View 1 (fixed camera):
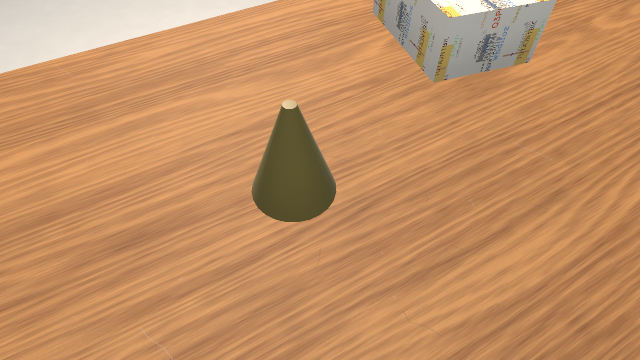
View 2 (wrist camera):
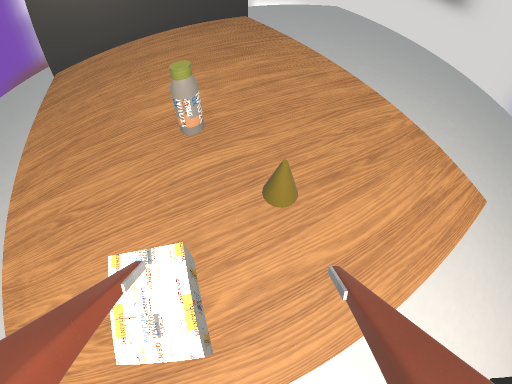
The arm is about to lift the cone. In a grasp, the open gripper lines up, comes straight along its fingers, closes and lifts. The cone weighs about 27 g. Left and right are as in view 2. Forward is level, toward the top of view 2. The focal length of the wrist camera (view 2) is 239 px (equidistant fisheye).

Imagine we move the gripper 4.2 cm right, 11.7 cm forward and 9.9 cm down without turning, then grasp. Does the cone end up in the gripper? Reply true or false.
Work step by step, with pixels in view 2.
Open fingertips: (237, 193) and (325, 194)
Their height above the table: 1.2 cm
Way in: clear.
The fingers overlap it by 0.8 cm from their tips.
They meet a corner or a slope.
That's too steep for friction to hold.
Answer: false

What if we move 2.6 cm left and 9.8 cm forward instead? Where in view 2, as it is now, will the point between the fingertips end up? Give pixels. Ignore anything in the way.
(207, 139)

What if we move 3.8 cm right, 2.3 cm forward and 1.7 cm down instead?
(298, 243)

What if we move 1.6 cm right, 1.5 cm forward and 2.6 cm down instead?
(262, 259)
